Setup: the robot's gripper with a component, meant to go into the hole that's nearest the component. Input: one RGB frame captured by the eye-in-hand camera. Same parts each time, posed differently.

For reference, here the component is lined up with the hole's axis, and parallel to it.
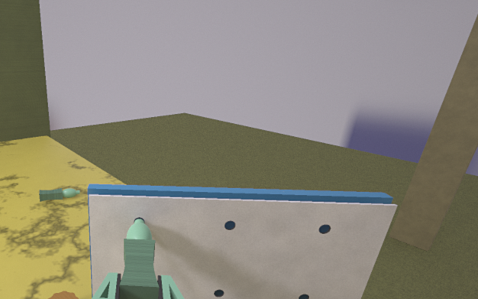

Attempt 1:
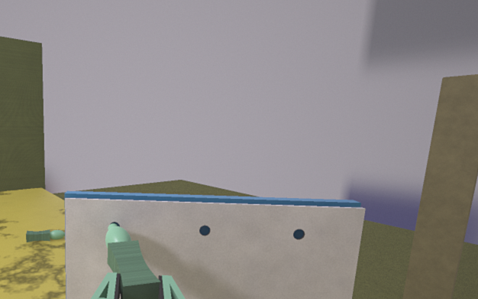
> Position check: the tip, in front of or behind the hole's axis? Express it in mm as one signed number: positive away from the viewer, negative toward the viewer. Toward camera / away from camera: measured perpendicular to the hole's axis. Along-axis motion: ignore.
0.4
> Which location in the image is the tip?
(112, 227)
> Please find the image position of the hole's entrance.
(114, 227)

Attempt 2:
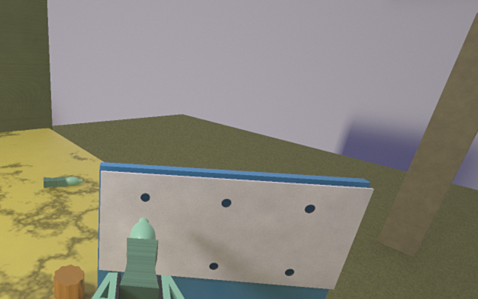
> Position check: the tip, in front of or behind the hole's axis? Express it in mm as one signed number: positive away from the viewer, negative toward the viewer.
4.0
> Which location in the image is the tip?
(143, 221)
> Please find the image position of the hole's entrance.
(145, 197)

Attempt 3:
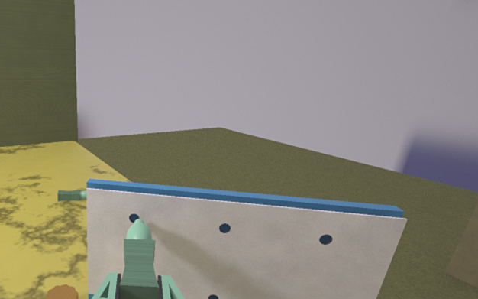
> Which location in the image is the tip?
(139, 223)
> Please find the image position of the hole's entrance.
(134, 218)

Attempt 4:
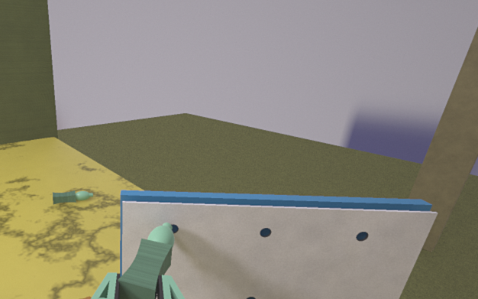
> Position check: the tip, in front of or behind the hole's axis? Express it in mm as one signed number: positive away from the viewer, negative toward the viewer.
-3.4
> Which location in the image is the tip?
(167, 226)
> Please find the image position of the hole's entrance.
(173, 228)
